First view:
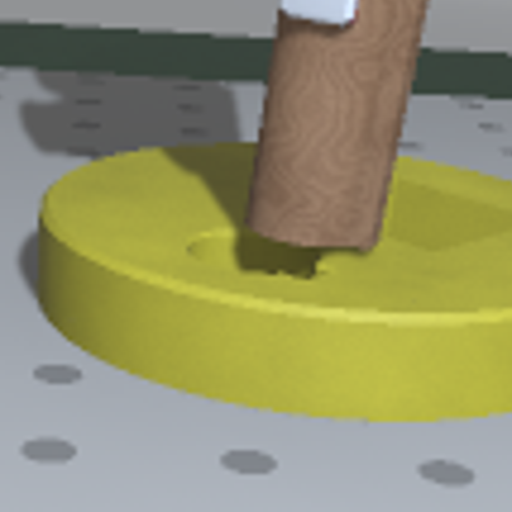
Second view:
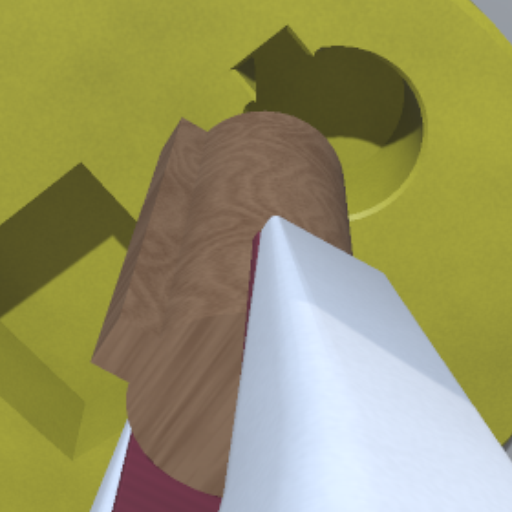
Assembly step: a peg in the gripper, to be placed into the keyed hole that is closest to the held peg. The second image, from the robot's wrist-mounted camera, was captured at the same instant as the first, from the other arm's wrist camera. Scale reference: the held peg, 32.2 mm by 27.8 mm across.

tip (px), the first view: [301, 229]
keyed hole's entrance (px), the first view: [254, 250]
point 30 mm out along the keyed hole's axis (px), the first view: [268, 123]
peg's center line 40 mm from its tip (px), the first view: [332, 59]
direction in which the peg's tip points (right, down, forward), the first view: [-0.12, 0.87, 0.47]
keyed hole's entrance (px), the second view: [334, 137]
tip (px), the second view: [263, 186]
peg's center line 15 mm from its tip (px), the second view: [260, 225]
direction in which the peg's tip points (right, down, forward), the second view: [0.04, -0.25, 0.97]
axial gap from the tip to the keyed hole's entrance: 3.5 mm
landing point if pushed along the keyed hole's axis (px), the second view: [263, 178]
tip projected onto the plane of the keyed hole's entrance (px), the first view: [300, 243]
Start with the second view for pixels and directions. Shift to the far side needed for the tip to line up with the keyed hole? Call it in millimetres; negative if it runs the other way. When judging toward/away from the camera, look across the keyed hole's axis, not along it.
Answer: -5.5
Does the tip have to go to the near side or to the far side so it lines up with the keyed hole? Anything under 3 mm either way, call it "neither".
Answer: near side
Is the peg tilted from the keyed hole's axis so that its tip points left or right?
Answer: right
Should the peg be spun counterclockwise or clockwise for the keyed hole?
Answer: Clockwise
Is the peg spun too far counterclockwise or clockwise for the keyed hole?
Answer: Counterclockwise
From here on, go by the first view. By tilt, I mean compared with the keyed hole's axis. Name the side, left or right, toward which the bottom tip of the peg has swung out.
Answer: left
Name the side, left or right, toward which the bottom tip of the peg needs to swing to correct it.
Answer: right
